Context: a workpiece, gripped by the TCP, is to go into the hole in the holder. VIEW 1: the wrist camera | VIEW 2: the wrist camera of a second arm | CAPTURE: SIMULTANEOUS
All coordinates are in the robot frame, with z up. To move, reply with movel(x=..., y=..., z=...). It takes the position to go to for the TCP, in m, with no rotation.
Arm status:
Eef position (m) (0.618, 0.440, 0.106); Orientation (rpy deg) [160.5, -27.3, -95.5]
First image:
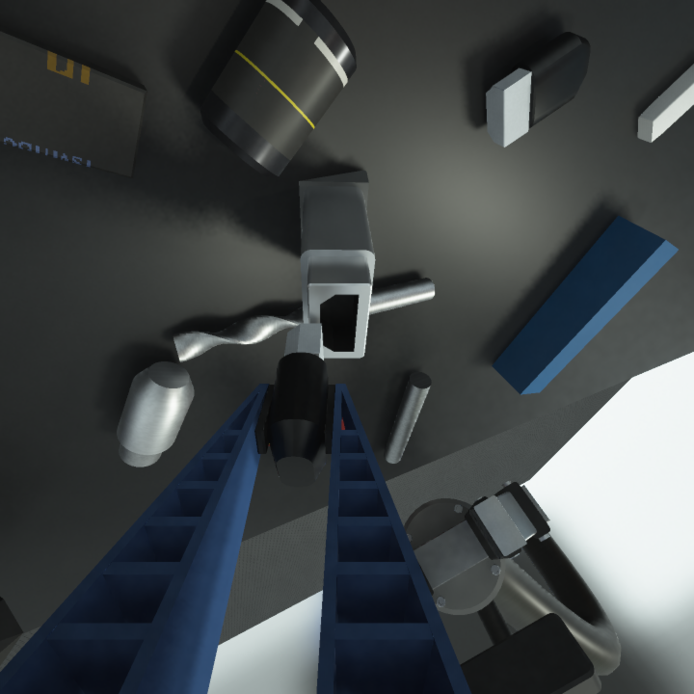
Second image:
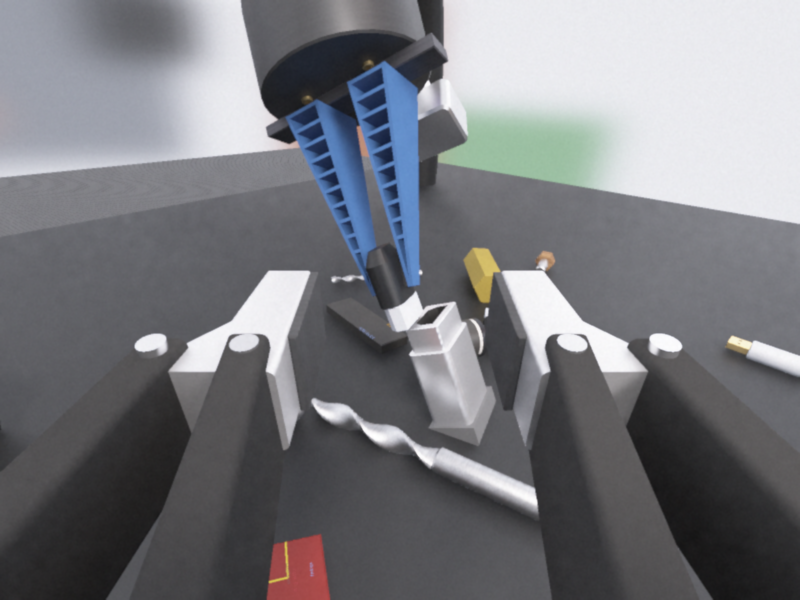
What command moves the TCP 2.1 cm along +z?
movel(x=0.618, y=0.440, z=0.127)
